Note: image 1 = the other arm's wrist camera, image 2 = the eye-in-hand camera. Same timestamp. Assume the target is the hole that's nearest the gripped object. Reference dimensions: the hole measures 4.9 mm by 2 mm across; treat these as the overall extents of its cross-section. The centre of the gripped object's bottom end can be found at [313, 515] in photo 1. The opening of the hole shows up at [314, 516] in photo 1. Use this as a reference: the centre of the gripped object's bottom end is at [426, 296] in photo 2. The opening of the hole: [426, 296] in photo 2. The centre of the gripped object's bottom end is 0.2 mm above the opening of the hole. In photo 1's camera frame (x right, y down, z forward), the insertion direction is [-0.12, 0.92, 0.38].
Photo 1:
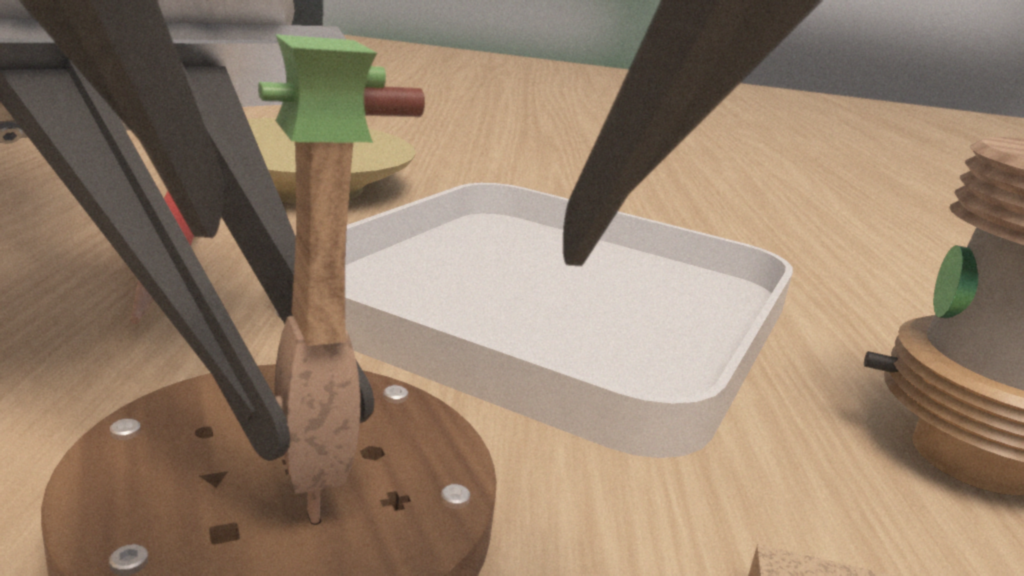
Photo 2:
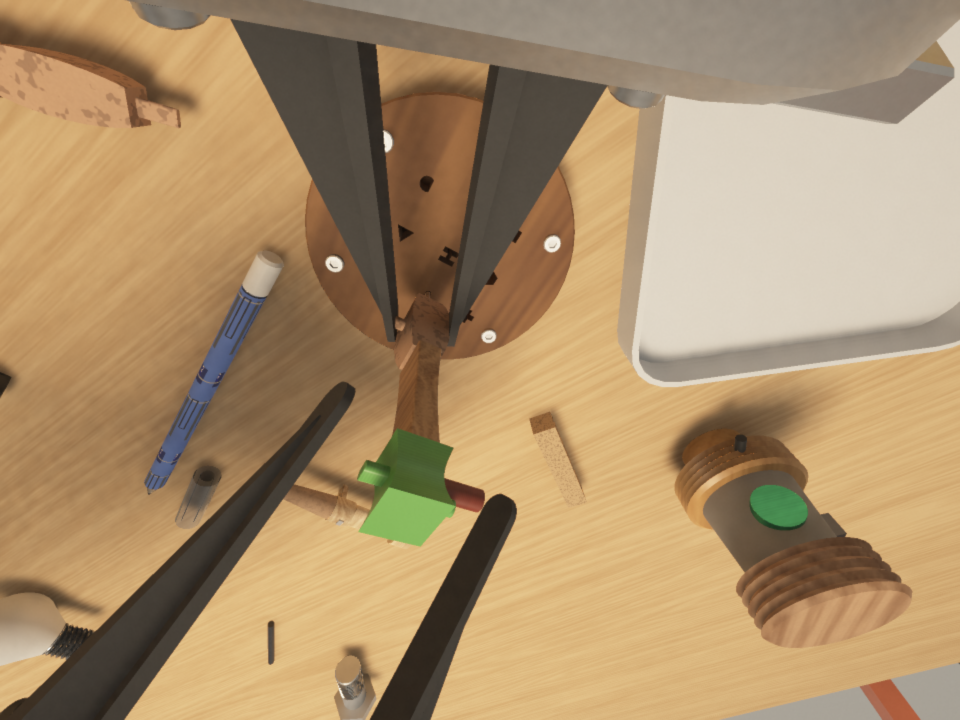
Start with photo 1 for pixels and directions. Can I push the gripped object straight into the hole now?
Yes. It's lined up and straight, so slide it straight in.
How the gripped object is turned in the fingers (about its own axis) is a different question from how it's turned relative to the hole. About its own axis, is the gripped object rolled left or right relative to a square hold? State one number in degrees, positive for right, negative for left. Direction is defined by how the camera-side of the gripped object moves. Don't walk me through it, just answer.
-23
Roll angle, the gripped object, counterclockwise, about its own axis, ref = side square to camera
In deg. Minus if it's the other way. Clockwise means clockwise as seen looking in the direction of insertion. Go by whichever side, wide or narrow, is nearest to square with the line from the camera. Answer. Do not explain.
+13
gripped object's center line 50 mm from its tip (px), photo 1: [319, 262]
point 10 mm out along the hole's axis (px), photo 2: [425, 310]
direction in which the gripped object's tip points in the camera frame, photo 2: [-0.07, -0.57, 0.82]
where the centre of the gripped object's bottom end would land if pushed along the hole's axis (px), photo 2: [426, 296]
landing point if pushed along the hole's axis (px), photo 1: [313, 516]
